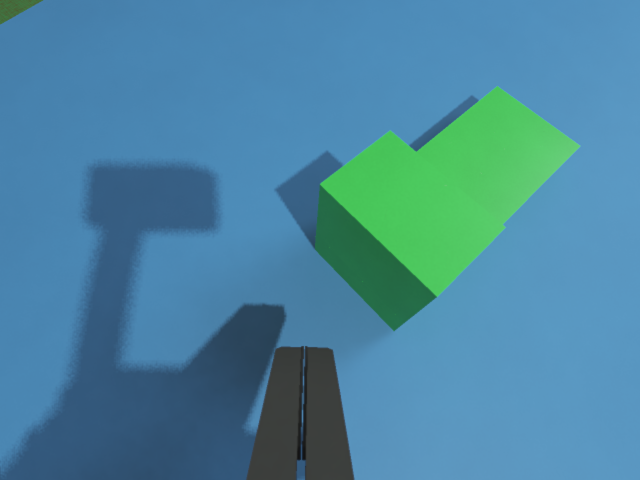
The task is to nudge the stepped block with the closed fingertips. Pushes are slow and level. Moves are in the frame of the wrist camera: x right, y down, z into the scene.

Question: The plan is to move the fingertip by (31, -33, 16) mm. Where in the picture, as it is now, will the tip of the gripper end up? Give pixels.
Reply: (403, 235)

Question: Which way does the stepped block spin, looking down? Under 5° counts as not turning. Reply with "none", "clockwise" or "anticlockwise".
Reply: none

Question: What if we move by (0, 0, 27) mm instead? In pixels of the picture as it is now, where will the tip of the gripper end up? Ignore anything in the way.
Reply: (307, 329)

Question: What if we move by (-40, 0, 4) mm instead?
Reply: (167, 348)

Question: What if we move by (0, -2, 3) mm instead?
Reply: (304, 343)

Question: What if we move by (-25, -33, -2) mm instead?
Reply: (214, 232)
